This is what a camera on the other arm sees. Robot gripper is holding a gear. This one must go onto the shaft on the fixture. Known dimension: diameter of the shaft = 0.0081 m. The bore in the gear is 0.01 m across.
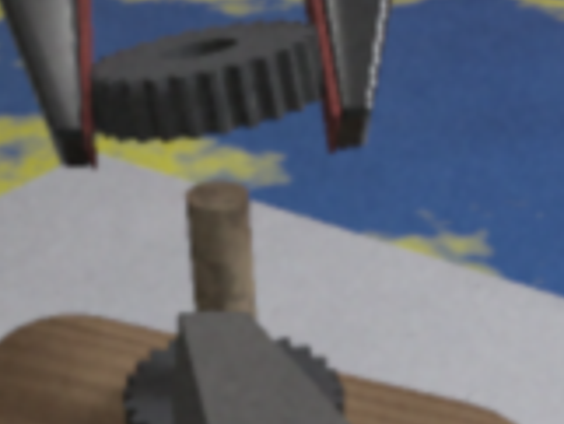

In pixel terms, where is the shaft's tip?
[216, 194]

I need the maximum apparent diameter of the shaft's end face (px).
64 px

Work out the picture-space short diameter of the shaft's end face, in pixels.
28 px

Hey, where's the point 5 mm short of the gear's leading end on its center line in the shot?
[202, 69]

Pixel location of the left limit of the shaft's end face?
[184, 196]

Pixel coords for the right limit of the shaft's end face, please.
[249, 192]

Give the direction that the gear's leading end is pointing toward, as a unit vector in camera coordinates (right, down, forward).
[0.22, 0.97, 0.14]

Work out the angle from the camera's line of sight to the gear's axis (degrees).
76.4 deg

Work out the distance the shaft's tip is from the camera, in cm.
16.3 cm

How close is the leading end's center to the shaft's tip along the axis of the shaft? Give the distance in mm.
11.2 mm

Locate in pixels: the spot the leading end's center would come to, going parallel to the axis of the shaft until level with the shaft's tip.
[216, 188]

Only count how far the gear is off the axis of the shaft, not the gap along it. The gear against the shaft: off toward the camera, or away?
away

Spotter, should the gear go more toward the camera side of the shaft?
Yes

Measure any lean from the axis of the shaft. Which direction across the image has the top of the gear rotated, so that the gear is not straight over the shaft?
Left

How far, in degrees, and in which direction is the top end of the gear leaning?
6.9° to the left

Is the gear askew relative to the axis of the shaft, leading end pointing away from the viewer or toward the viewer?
Toward
